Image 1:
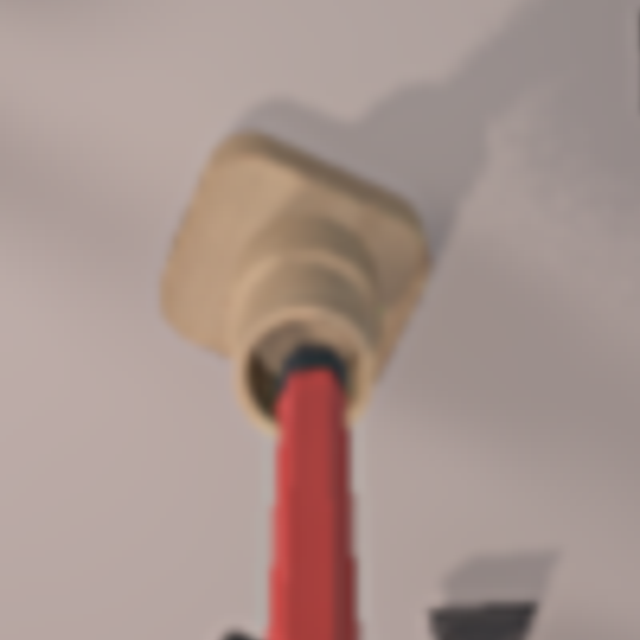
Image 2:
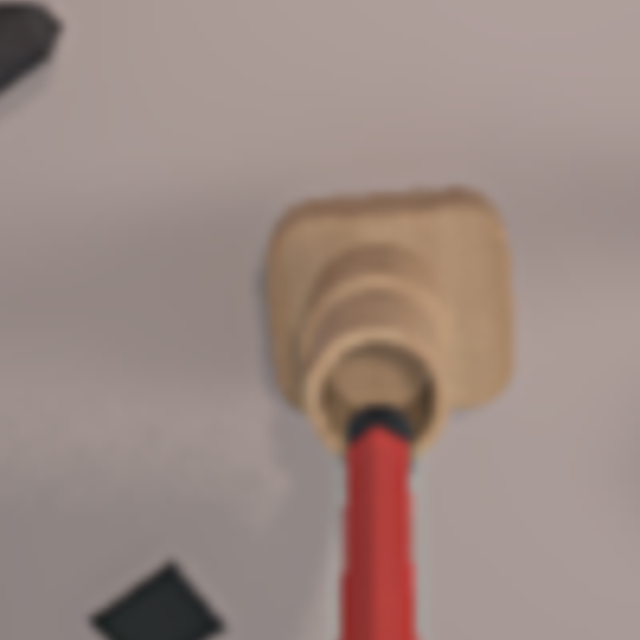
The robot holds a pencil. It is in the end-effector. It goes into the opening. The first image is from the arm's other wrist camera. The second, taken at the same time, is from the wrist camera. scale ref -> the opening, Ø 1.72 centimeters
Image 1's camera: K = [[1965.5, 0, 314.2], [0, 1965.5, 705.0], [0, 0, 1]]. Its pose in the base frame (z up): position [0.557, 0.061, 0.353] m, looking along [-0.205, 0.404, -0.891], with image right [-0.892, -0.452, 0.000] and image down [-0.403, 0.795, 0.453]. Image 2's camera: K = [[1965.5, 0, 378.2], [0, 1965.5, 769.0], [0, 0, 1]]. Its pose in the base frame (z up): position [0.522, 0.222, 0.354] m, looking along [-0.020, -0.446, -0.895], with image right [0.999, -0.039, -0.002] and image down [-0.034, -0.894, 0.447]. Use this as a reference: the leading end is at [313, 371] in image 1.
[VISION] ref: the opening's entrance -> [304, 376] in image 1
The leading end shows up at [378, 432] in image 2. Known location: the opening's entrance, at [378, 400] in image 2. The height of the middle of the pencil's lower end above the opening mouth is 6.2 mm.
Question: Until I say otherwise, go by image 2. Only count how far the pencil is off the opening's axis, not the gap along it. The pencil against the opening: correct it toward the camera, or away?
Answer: toward the camera
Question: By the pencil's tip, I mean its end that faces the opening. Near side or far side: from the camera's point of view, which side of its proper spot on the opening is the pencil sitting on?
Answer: Far side
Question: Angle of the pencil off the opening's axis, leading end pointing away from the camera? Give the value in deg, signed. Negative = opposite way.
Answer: 0
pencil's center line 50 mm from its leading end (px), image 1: [313, 493]
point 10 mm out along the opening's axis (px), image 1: [303, 397]
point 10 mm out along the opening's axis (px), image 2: [378, 419]
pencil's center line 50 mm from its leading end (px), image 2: [378, 553]
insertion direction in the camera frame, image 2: [0.00, -0.45, 0.89]
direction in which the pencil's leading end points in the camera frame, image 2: [0.00, -0.45, 0.89]
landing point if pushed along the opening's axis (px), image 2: [378, 420]
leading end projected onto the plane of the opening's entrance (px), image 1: [313, 359]
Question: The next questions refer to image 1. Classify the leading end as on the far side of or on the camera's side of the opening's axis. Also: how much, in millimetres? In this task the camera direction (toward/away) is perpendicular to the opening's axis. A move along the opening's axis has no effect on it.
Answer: camera's side, 2.7 mm
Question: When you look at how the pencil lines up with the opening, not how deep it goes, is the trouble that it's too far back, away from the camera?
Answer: No
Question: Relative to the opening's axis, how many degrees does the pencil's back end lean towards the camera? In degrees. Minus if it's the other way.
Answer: 0
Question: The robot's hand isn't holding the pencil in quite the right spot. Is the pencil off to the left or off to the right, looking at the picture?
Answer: It's off to the right.
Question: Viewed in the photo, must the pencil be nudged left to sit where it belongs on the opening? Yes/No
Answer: Yes
